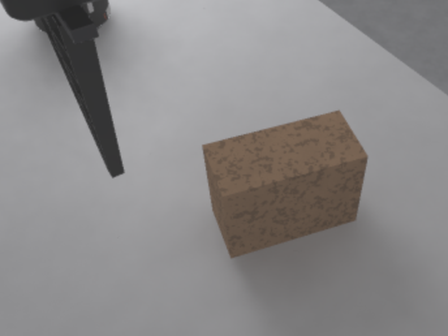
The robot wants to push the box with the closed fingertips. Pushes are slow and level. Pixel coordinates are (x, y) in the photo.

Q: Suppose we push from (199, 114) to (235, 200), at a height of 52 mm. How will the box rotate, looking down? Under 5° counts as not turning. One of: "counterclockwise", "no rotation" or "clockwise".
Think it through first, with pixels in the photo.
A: In the photo, it goes mostly down.
The center of mass is at (284, 185). Projected to the push's height, it's at (284, 169).
The push's line passes left of the center of mass.
Pushing down, left of the center of mass, turns it counterclockwise.
Answer: counterclockwise
